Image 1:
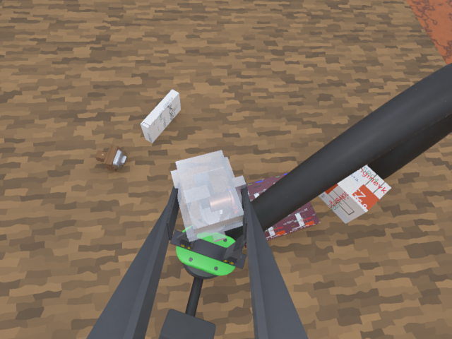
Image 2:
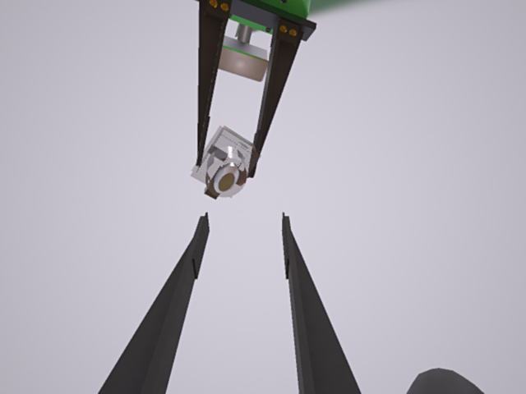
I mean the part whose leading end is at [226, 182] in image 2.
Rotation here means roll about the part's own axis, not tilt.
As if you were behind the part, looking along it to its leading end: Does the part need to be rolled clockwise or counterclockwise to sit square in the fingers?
Clockwise
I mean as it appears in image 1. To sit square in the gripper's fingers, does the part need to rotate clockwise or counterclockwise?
Clockwise
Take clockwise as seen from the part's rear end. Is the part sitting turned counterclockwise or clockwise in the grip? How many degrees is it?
Counterclockwise, 18°
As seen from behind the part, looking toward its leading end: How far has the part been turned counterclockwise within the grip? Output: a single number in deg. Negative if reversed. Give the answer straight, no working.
18
